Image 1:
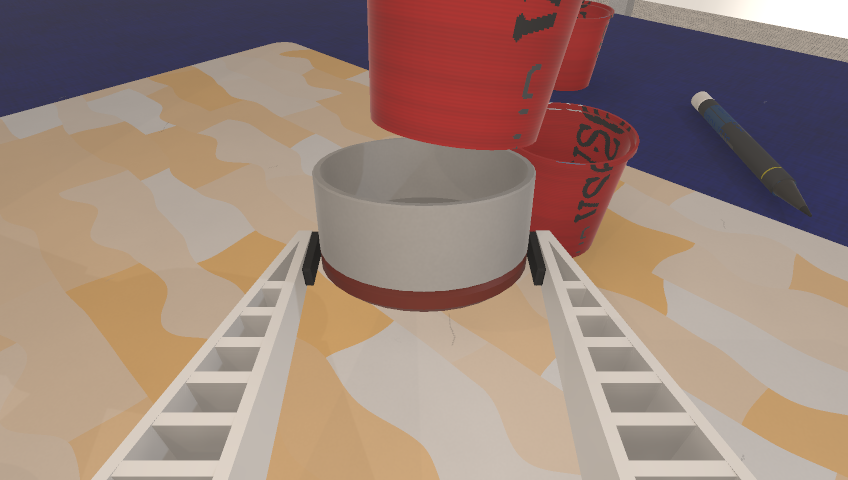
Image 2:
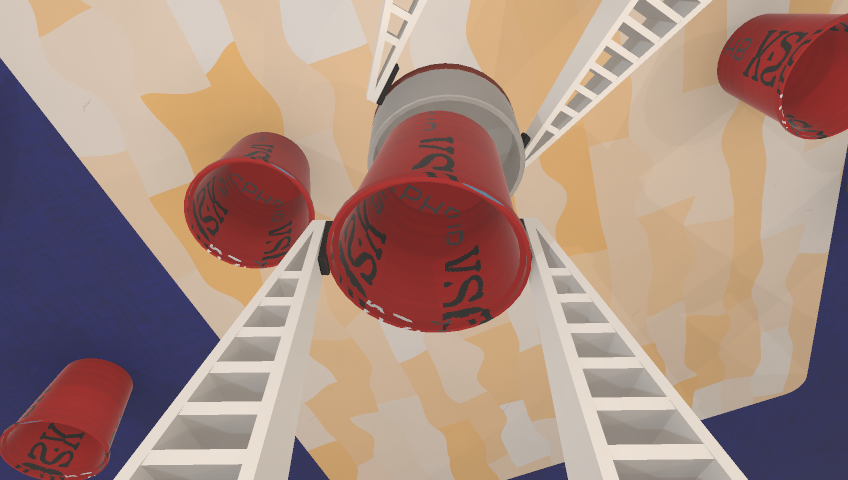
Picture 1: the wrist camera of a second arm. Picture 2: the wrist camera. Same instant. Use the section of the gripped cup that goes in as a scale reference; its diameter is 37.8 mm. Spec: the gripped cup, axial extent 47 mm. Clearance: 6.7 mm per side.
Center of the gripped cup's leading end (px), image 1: (453, 124)
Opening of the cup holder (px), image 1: (423, 164)
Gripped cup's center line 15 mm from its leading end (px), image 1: (463, 54)
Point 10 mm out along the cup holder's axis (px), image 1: (423, 124)
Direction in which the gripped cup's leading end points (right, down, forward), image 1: [-0.12, 0.88, 0.46]
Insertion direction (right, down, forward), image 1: [0.00, 0.89, 0.45]
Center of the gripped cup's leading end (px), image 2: (439, 166)
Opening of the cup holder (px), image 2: (446, 169)
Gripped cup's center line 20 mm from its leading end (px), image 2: (435, 201)
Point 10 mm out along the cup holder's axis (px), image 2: (447, 186)
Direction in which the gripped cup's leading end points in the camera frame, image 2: [0.09, -0.62, 0.78]
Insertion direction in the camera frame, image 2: [-0.01, -0.68, 0.74]
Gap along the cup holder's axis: 11 mm
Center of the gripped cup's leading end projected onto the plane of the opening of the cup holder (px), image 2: (438, 147)
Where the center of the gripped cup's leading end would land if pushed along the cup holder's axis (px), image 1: (452, 172)

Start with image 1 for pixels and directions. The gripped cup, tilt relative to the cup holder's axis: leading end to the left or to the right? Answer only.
Left

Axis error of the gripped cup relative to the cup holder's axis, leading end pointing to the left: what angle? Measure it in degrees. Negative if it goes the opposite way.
6.7

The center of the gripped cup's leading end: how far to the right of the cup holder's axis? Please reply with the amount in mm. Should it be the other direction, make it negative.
7

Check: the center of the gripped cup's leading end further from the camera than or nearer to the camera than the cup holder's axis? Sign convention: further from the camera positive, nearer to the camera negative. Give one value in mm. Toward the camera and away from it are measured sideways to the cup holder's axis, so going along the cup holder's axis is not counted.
-6

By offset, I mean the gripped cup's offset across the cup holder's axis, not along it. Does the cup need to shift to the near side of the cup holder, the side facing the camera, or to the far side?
far
